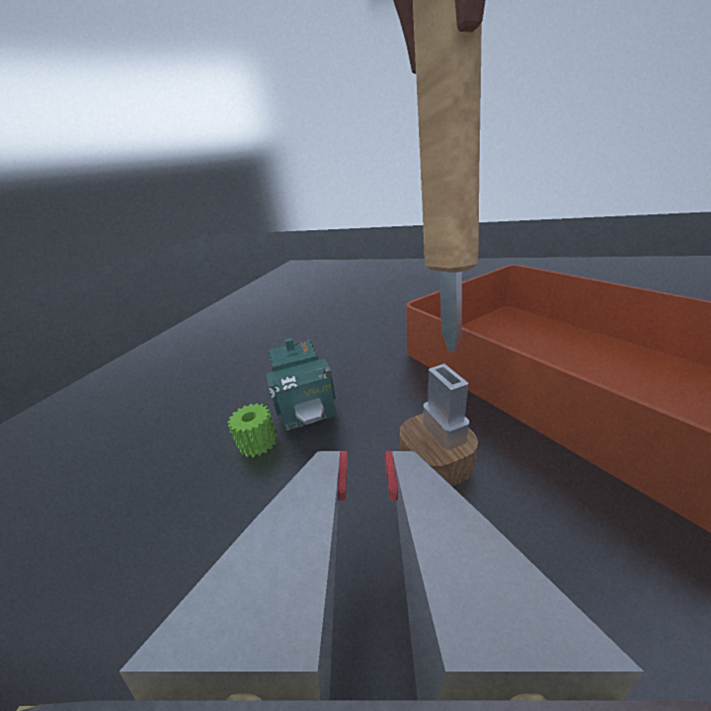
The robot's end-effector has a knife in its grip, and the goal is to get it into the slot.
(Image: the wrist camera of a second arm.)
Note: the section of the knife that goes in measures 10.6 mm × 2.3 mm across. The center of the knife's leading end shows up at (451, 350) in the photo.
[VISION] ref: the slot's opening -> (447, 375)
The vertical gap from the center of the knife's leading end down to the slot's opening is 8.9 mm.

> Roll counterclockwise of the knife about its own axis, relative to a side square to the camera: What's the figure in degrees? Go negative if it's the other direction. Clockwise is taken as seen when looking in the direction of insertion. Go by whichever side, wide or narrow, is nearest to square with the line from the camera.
36
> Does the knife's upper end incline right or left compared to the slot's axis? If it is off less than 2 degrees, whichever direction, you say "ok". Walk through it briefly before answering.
Bottom at (451, 350)
50 mm back along its center line: (449, 225)
If it were straight, that would be at (459, 226)
The difference has a component of 10.9 px left
At about 2.94 px/mm, that's 10.9 / 2.94 = 3.7 mm
Its upper end leans asin(3.7 / 50) = 4° that way, so its bottom points right
Answer: left
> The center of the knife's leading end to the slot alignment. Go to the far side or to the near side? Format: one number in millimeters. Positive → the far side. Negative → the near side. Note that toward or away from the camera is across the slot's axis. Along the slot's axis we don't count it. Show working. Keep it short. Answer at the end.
Bottom at (451, 350), slot at (447, 375)
Gap along the axis ≈ 8.9 mm
Pushed straight in, it lands at (450, 367)
Its miss has a component of 7.9 px to the far side
Scale that way ≈ 1.3 px/mm
Offset = 7.9 / 1.3 = 6.1 mm
Answer: -6.1
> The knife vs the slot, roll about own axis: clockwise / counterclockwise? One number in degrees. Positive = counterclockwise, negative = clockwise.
0
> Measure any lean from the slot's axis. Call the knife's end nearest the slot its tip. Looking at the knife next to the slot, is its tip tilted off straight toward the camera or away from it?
Its tip is tilted off toward the camera.
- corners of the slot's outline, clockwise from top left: (434, 369), (443, 366), (461, 381), (452, 384)
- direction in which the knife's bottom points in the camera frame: [0.13, 0.92, 0.37]
